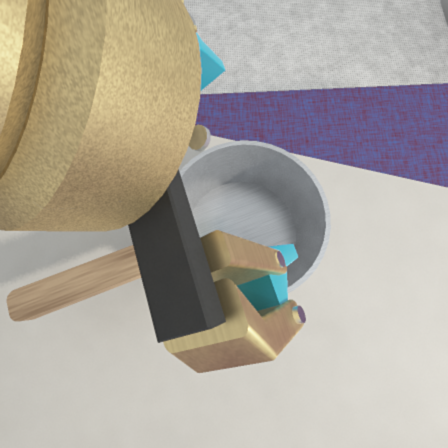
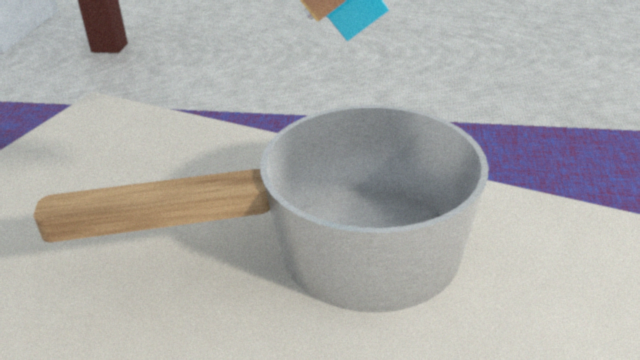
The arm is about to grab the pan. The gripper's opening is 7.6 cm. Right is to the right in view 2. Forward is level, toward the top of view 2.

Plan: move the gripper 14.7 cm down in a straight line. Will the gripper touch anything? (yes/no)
yes
